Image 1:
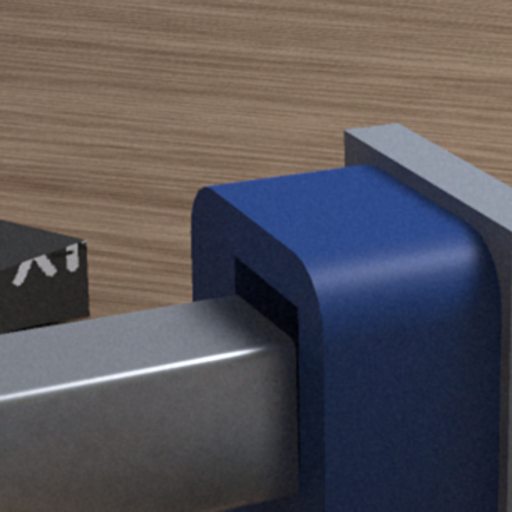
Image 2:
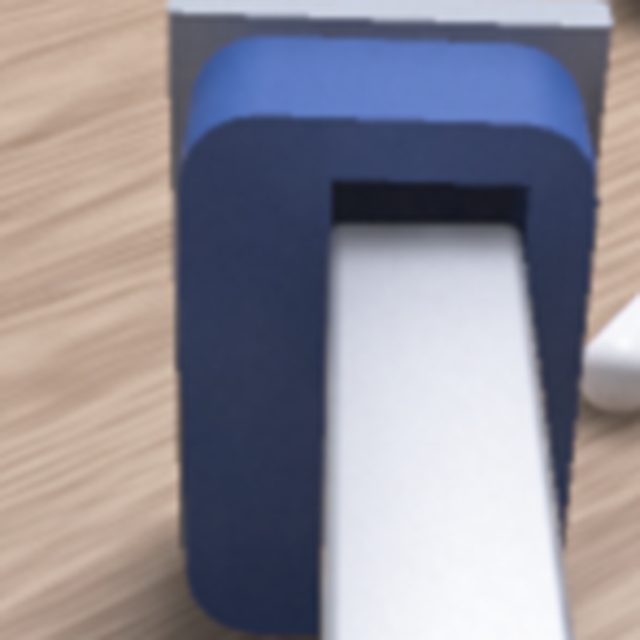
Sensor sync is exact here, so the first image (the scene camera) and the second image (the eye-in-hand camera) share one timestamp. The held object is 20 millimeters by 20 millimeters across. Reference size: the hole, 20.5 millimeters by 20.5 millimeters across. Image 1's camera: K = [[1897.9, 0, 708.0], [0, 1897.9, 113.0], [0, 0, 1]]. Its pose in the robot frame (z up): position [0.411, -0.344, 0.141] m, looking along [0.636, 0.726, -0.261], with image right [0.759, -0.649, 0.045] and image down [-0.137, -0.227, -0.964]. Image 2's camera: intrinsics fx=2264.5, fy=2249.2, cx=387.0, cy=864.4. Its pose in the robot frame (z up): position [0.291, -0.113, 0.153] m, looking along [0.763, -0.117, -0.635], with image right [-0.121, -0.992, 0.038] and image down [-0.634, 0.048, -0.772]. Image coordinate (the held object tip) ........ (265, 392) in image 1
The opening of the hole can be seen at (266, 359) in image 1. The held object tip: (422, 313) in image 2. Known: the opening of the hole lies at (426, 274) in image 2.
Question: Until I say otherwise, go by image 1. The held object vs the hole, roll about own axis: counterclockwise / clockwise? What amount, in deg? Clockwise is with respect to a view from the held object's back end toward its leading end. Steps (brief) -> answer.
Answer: Across its leading end, its midline runs from (263, 315) to (267, 467)
Matched to the hole, that would run from (264, 316) to (266, 467)
So it's rolled about 1° counterclockwise
Answer: 1 degree counterclockwise

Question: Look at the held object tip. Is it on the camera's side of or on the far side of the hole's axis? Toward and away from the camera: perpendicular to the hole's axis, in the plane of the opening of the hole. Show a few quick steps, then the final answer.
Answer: Image 1: leading end at (265, 392), hole at (266, 359)
Image 2: leading end at (422, 313), hole at (426, 274)
Let g be the gap along the axis, d the offset away from image 1's camera, and s the offset downward in image 1
s ≈ 3.9 mm
In image 1 it looks 0.8 mm out along the axis: 0.94 g + 0.33 d = 0.8
In image 2 it looks -0.6 mm across the axis (right is positive): -0.95 d + 0.32 s = -0.6
Solving: g = 0.2 mm, d = 1.9 mm
Answer: far side
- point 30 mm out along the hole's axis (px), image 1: (13, 407)
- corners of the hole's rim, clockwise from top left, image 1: (234, 254), (298, 307), (300, 469), (237, 406)
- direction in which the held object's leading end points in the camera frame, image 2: [-0.01, -0.64, 0.77]
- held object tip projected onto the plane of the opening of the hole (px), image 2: (422, 312)
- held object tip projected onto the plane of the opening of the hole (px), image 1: (266, 392)
